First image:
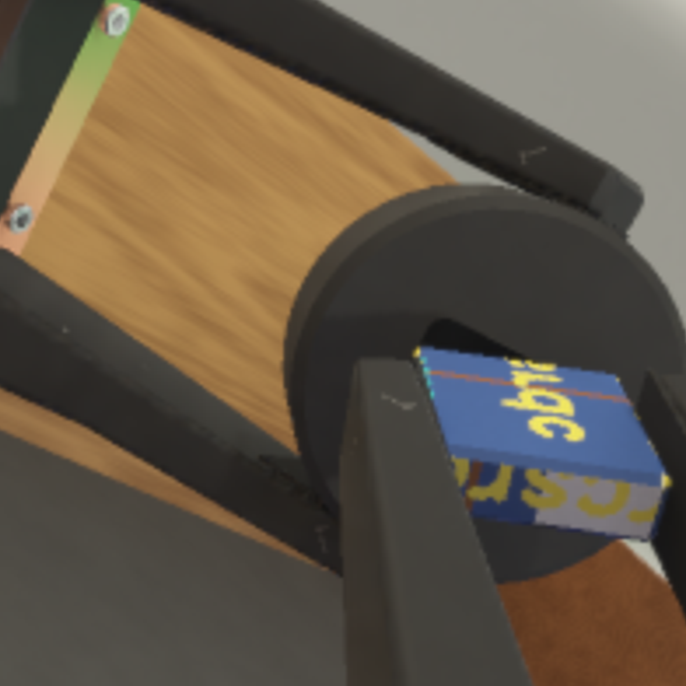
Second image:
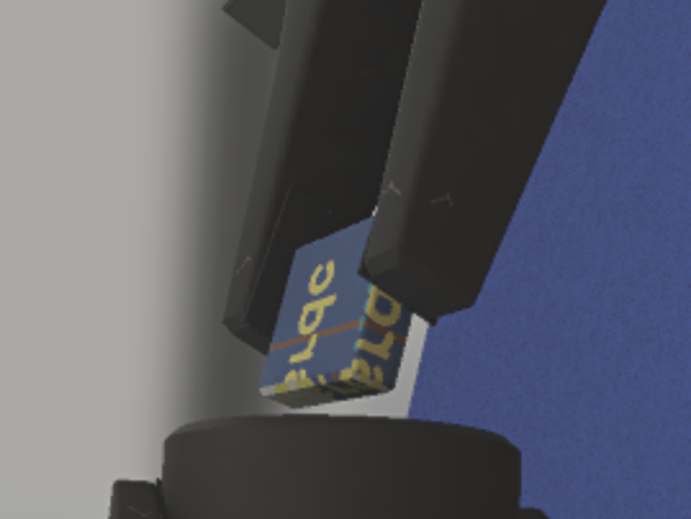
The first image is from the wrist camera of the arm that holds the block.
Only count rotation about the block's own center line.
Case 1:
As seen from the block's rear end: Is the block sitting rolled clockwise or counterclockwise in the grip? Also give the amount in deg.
clockwise, 3°

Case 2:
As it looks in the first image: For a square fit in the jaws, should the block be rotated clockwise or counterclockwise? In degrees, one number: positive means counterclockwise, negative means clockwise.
3

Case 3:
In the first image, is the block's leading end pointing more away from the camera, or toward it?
away

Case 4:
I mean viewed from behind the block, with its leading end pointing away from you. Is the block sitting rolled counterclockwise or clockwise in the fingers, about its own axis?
clockwise

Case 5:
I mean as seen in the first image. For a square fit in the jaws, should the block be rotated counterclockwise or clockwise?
counterclockwise
